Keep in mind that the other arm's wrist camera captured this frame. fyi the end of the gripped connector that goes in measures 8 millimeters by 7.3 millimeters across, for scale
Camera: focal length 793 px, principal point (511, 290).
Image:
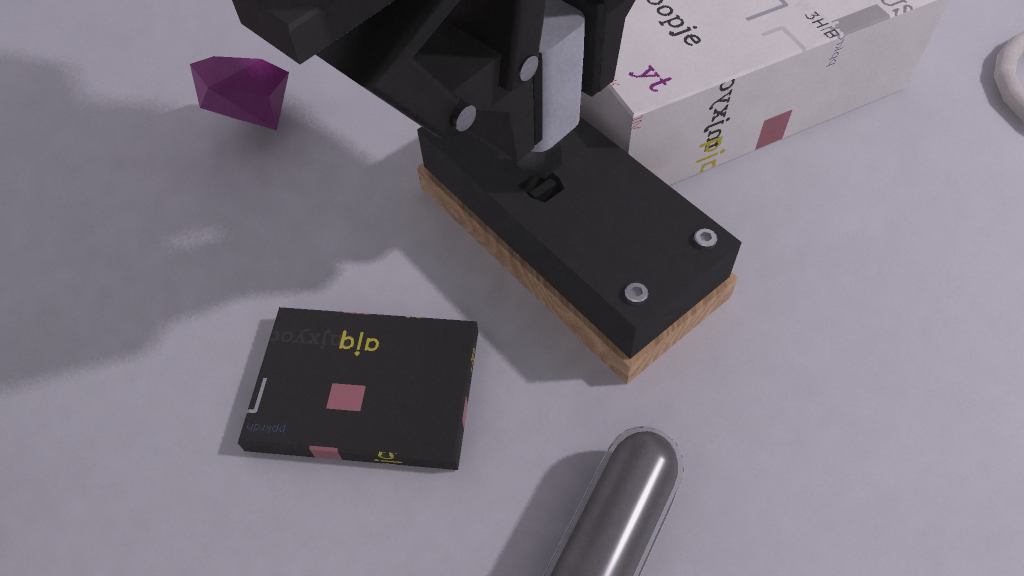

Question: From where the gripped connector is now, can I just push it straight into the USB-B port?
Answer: Not yet. Turn the gripped connector 7.2 degrees clockwise, as seen from its back end. Move the gripped connector 0.0025 m nearer to the camera. Then push it straight in.
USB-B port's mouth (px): (543, 185)
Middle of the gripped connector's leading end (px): (540, 164)
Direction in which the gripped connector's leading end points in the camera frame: [0.02, 0.55, 0.84]
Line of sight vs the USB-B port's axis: 40.2 degrees
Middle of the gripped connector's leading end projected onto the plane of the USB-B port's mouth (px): (541, 177)
